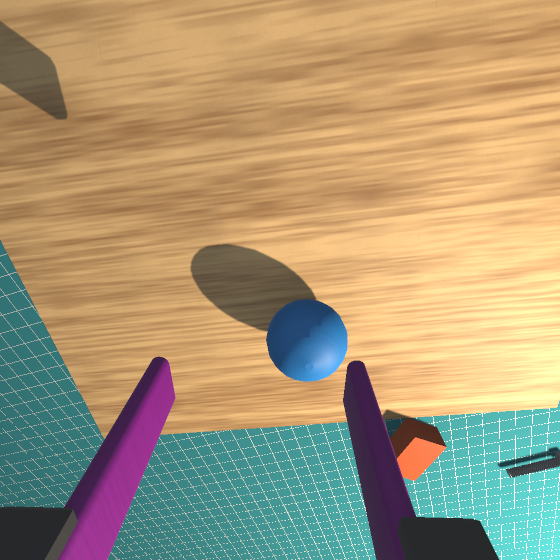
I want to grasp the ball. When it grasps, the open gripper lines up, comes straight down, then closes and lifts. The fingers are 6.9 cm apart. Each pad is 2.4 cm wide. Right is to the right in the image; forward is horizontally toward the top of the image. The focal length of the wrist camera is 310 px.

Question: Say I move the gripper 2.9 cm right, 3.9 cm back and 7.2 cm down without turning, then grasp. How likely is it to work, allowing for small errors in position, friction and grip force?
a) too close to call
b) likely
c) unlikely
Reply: a

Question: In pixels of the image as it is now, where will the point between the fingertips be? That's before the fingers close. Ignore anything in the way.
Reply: (312, 348)
